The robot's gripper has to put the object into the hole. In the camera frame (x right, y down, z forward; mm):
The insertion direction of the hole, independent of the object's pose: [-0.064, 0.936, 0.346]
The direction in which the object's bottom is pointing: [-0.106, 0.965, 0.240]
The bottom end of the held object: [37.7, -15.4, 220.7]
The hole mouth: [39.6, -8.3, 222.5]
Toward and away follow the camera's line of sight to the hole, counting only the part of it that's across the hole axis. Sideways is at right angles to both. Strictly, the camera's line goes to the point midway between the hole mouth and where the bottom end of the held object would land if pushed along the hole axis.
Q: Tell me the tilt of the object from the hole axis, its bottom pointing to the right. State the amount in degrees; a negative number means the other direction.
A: -1
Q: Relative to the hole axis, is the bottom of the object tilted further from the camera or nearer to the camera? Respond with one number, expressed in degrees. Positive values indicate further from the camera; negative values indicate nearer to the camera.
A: -7
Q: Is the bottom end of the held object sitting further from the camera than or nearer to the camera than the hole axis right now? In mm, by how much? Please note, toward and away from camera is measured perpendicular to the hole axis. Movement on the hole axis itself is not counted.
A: further, 0.3 mm
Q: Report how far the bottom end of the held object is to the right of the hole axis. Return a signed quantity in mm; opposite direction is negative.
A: -2.4
